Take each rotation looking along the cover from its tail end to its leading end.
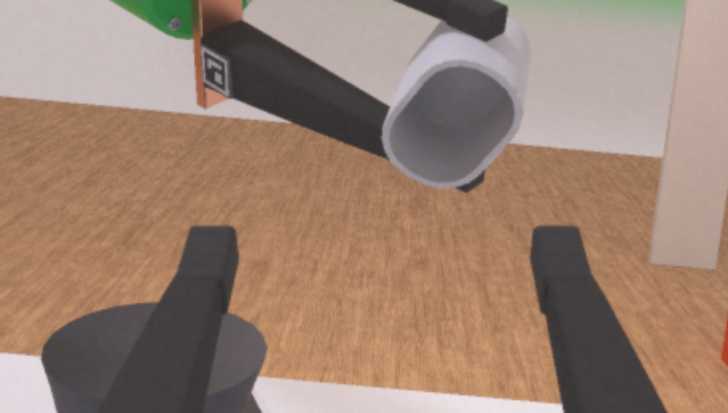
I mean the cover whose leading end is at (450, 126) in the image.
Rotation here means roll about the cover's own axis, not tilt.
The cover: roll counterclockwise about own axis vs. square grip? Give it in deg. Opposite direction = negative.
29
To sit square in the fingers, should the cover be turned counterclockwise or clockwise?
clockwise
